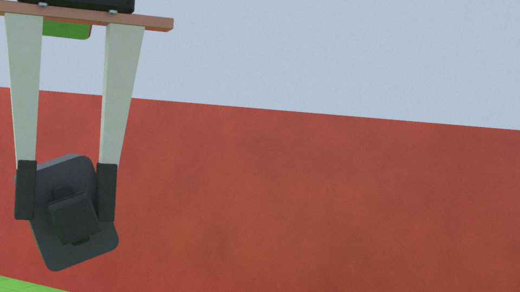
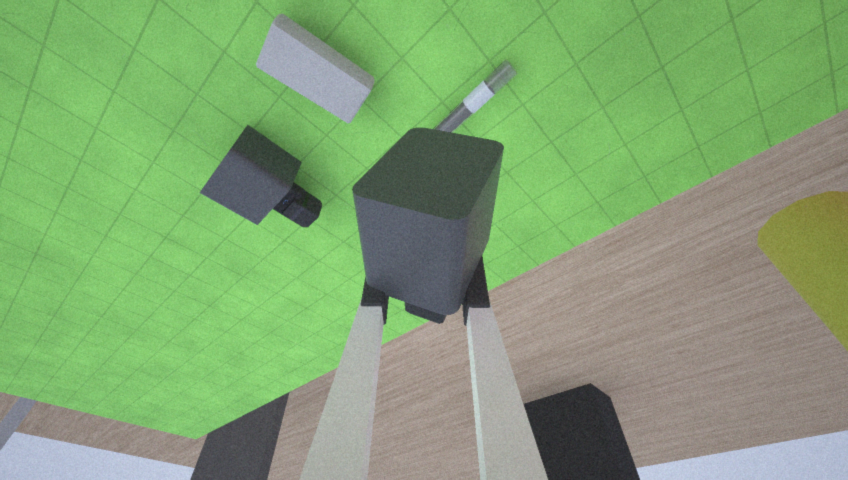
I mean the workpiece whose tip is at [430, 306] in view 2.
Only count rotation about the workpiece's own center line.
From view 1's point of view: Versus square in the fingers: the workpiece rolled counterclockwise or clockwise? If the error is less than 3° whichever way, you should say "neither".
Counterclockwise

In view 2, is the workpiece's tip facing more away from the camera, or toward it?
Away

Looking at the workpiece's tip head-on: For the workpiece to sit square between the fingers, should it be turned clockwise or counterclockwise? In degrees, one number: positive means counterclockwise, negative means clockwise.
-22

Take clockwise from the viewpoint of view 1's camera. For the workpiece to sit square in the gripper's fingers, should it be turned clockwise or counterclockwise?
Clockwise
